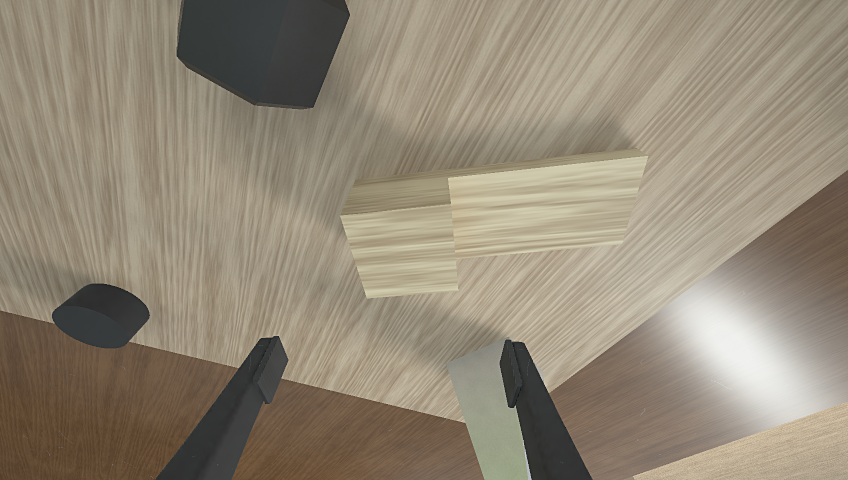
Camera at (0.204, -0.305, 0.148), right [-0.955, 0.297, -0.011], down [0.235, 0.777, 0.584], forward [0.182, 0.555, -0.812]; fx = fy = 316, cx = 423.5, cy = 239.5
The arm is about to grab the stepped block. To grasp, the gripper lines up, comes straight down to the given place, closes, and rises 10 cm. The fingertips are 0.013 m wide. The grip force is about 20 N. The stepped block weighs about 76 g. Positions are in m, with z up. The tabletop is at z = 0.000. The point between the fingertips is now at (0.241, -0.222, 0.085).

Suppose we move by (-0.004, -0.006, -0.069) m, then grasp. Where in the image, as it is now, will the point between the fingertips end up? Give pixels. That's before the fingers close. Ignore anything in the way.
(408, 220)

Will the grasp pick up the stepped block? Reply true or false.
true

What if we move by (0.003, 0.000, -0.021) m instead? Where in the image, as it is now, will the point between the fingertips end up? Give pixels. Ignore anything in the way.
(390, 303)

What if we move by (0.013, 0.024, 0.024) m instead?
(373, 466)

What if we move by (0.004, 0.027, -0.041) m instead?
(412, 310)

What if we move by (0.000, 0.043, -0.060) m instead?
(429, 300)
